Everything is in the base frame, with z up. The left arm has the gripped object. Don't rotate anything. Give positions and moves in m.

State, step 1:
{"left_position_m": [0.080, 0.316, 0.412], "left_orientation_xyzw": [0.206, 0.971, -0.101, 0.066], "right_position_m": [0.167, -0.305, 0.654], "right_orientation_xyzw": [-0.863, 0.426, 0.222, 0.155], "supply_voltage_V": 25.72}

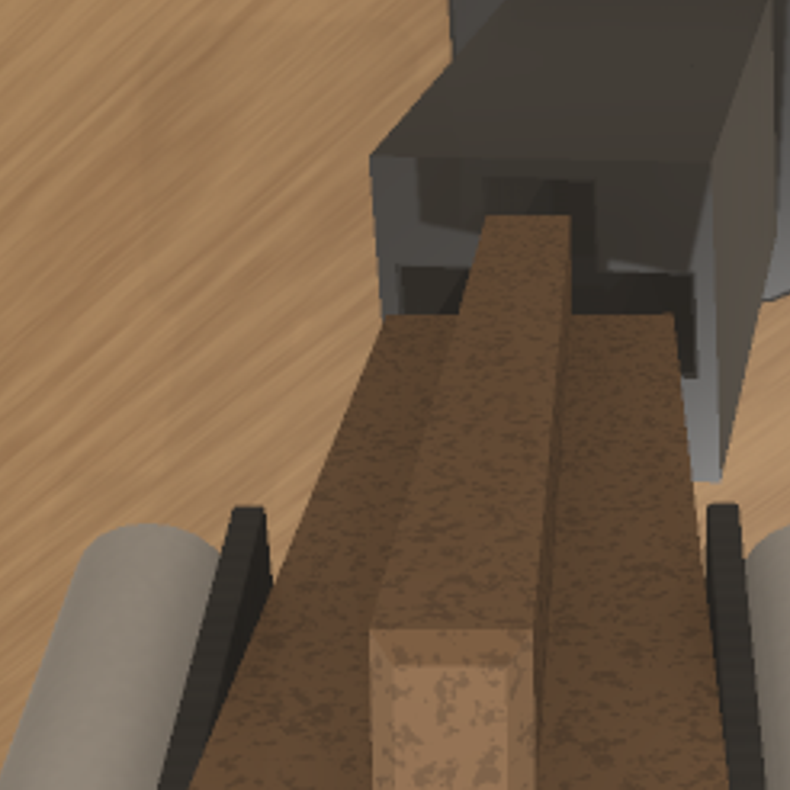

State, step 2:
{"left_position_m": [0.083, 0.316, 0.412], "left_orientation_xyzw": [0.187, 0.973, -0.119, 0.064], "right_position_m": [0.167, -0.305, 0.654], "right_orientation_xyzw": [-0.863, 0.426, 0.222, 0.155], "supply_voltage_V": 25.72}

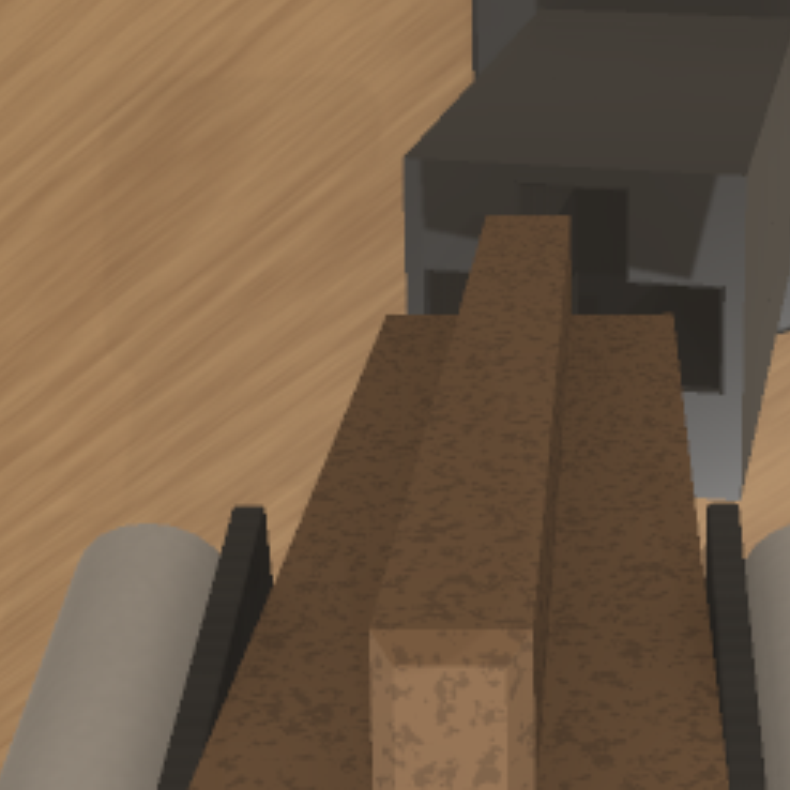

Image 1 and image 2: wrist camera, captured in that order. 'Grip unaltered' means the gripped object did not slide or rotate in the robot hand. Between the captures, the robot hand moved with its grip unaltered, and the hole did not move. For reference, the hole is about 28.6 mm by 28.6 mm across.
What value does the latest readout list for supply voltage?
25.72 V
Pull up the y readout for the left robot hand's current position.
0.316
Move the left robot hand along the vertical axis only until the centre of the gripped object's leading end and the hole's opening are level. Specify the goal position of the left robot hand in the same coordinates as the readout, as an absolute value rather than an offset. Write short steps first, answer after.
Now at [0.083, 0.316, 0.412]
Move by [0.000, 0.000, -0.010]
x: 0.083 + 0.000 = 0.083
y: 0.316 + 0.000 = 0.316
z: 0.412 - 0.010 = 0.402
Final answer: [0.083, 0.316, 0.402]
